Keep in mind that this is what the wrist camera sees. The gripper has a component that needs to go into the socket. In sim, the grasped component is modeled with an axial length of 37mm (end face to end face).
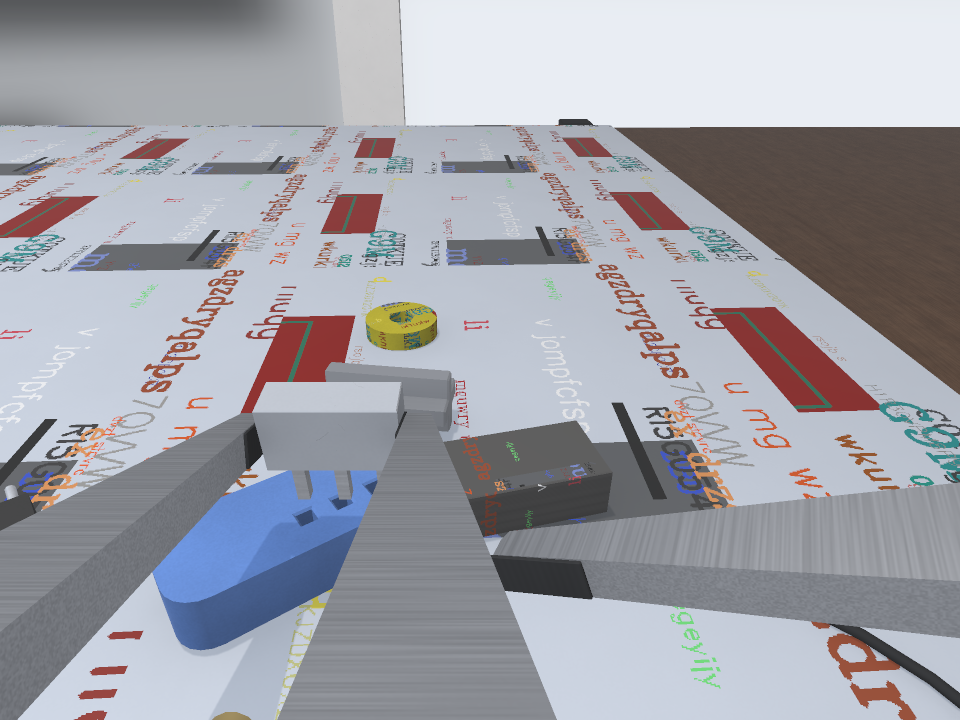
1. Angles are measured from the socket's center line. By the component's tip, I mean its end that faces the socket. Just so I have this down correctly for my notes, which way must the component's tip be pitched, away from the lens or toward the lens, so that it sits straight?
Toward
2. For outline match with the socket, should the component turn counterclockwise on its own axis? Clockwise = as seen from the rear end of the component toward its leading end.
yes
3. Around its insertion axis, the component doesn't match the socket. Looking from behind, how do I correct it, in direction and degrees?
Counter-clockwise by 36.6°
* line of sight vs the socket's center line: 48.3 degrees
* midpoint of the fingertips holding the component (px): (338, 427)
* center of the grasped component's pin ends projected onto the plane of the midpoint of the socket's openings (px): (349, 523)
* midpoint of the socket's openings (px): (342, 500)
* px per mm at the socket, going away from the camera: 2.1
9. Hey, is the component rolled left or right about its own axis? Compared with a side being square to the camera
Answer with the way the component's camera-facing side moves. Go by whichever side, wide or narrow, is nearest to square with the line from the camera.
left
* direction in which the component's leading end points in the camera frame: [0.00, 0.82, 0.57]
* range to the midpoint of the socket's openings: 21.3 cm
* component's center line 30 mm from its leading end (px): (332, 416)
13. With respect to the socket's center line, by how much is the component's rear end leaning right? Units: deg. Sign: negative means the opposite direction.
-1.7
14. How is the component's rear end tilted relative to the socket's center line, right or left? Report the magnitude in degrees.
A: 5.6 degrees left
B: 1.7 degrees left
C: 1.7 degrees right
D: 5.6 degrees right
B
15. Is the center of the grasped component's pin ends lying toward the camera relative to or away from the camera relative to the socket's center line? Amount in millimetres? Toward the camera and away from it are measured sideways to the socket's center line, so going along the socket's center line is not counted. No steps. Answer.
toward, 11.0 mm
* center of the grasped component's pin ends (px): (346, 494)
